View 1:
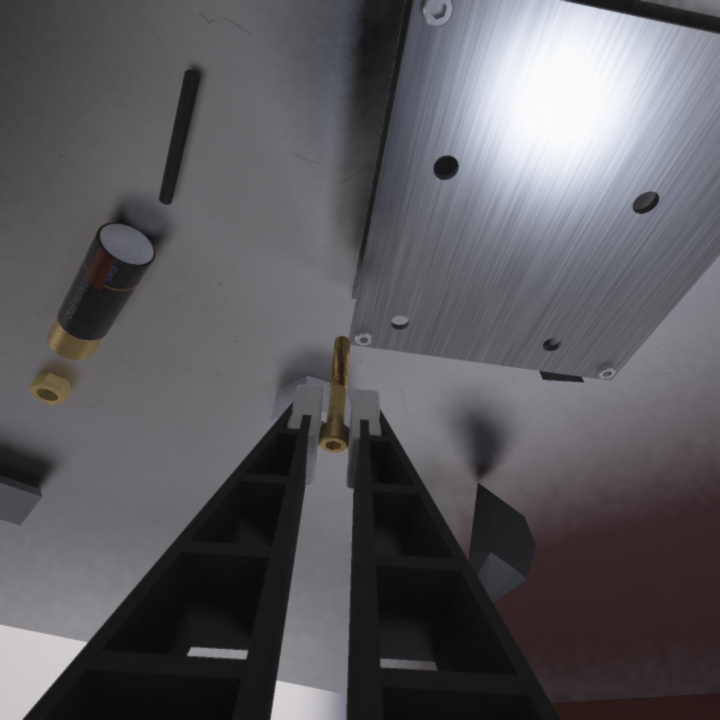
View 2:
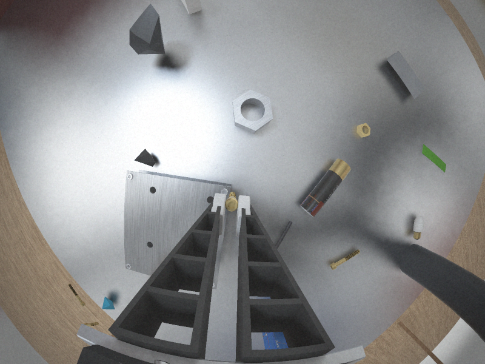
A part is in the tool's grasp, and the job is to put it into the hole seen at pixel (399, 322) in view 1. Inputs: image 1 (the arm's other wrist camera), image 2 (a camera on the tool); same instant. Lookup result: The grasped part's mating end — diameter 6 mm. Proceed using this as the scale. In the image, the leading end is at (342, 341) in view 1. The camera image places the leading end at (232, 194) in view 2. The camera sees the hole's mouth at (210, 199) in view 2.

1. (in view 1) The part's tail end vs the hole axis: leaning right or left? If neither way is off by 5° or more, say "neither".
neither
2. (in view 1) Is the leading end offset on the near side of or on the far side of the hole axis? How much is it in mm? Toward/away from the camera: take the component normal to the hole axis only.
far side, 5.7 mm
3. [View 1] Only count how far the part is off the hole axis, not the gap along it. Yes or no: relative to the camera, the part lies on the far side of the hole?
Yes
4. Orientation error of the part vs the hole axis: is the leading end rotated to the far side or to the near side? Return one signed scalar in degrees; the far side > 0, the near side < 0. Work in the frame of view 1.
0
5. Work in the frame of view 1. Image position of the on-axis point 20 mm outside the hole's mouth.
(400, 362)
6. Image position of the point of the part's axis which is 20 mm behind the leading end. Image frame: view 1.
(338, 382)
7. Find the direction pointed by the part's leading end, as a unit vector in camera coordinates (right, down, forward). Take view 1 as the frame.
[0.03, -0.73, 0.68]
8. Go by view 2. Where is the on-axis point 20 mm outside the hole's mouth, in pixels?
(207, 203)
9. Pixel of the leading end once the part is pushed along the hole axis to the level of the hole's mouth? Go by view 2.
(232, 194)
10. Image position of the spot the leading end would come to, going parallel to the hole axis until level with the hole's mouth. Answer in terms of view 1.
(343, 331)
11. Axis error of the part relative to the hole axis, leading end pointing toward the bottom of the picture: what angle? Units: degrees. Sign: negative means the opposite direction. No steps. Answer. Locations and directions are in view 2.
0
